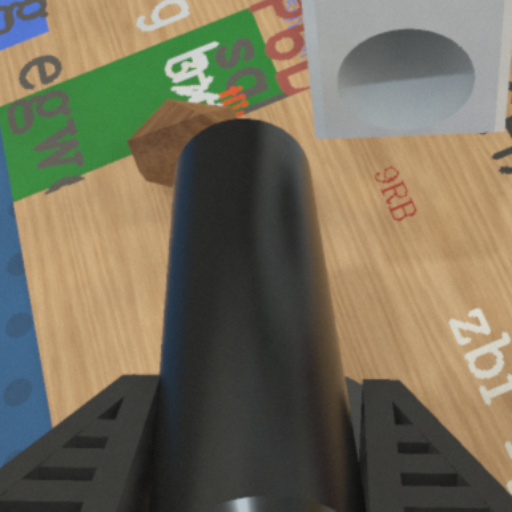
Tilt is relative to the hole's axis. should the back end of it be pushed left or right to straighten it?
left

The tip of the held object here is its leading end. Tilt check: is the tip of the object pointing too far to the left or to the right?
left

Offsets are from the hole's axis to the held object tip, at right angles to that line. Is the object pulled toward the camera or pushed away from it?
pushed

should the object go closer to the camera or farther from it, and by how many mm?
closer to the camera, 12.9 mm

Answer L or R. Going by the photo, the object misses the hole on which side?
L

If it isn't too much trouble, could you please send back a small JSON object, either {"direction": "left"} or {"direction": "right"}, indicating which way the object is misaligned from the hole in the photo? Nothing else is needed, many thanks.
{"direction": "left"}

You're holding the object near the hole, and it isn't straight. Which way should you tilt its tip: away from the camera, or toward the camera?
toward

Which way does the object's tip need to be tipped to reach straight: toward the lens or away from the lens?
Toward the lens, by 20°.
